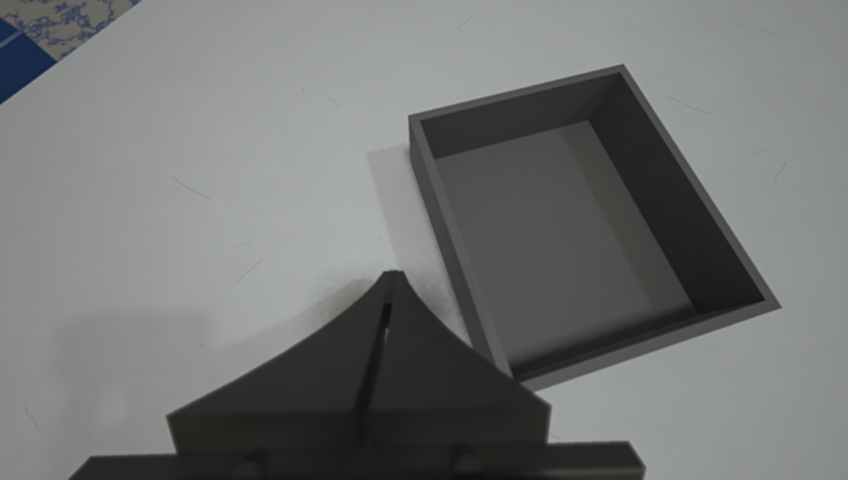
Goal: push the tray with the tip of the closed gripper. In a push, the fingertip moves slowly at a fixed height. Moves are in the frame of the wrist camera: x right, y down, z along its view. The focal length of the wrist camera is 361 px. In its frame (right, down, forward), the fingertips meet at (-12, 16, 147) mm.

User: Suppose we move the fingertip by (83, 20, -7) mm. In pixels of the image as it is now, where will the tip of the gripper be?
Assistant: (606, 334)

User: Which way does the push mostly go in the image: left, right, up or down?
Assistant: right

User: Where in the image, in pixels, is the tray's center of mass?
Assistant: (555, 225)

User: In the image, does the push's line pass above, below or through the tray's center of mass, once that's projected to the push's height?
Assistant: Below it

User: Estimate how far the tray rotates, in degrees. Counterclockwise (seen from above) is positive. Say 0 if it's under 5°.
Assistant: 34
